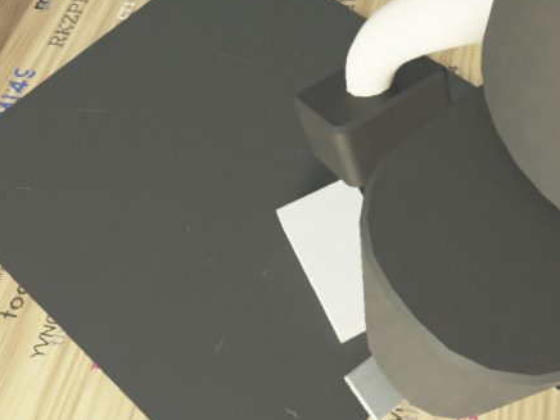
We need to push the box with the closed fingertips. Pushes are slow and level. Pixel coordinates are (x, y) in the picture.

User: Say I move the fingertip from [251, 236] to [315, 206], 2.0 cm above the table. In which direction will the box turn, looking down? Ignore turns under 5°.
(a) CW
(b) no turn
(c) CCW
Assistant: a
